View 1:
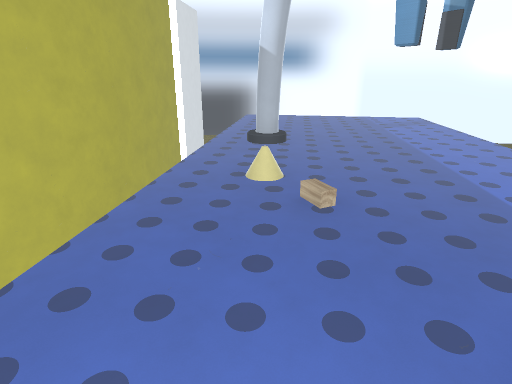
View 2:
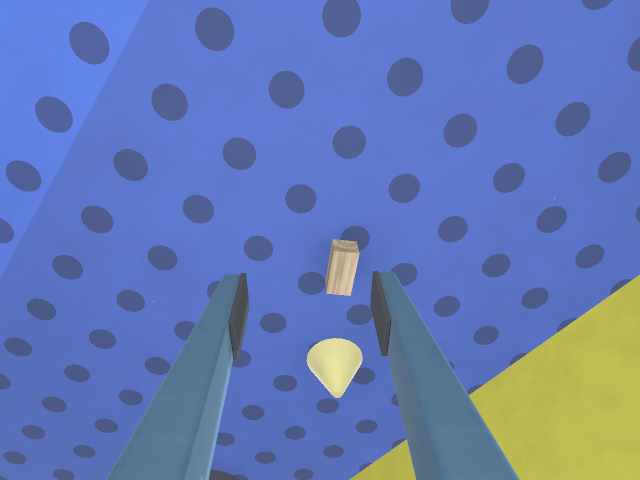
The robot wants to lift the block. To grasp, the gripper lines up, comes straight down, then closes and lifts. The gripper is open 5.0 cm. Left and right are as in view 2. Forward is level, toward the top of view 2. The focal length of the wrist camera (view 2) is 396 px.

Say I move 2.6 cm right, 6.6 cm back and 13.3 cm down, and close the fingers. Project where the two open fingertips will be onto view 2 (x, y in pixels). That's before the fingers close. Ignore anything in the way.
[311, 256] and [375, 255]

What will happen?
The fingers miss it, and close on air.

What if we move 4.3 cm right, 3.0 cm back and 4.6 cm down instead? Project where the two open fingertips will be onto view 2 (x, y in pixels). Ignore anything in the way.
[342, 283] and [433, 281]

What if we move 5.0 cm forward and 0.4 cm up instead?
[233, 174] and [382, 173]

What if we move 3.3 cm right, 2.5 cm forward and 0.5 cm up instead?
[332, 240] and [468, 238]

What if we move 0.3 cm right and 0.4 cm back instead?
[256, 298] and [377, 296]
